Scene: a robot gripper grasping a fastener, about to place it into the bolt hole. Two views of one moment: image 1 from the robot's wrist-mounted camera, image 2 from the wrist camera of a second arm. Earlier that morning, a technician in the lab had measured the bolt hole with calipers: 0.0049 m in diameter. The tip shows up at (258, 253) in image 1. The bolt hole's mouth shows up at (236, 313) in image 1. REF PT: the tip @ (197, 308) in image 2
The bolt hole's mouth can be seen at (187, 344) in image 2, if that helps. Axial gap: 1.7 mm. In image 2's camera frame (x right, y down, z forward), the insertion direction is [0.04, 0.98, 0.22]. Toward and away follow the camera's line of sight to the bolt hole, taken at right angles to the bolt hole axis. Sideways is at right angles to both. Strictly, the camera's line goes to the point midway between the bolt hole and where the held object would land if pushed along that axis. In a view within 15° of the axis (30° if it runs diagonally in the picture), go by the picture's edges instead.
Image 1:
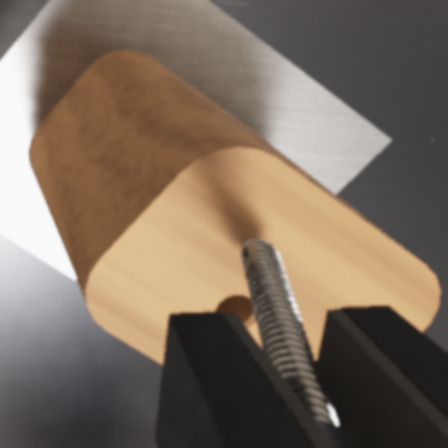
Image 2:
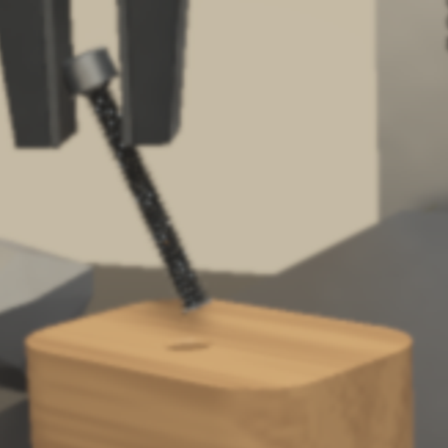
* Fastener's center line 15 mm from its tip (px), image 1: (283, 338)
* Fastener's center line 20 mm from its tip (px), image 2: (125, 150)
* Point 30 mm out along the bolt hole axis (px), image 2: (176, 71)
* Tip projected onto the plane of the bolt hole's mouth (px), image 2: (198, 323)
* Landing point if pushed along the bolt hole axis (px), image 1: (250, 244)

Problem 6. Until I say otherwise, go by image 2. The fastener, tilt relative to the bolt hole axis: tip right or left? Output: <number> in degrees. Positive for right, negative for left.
22

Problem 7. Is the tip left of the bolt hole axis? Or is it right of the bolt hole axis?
Right

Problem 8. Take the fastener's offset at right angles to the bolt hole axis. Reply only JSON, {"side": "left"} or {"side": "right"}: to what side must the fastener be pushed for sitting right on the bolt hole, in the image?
{"side": "left"}

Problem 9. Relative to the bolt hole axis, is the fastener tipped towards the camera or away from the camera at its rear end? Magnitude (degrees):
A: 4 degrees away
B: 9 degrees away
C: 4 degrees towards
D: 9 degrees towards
B

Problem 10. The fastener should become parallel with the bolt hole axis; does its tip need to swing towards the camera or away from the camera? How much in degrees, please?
9 degrees away

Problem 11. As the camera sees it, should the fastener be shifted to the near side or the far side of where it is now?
the near side

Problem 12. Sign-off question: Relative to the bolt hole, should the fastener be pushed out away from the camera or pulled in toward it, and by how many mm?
In toward the camera, 9.9 mm

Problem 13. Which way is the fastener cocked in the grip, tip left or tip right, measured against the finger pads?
Right
